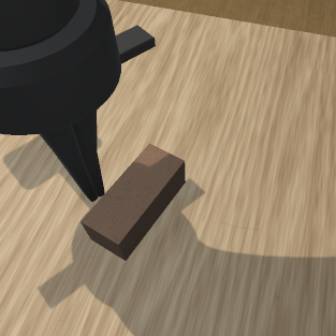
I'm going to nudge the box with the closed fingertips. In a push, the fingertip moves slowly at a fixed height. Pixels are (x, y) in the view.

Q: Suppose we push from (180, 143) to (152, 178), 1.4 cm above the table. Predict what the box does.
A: It slides along with almost no turn.
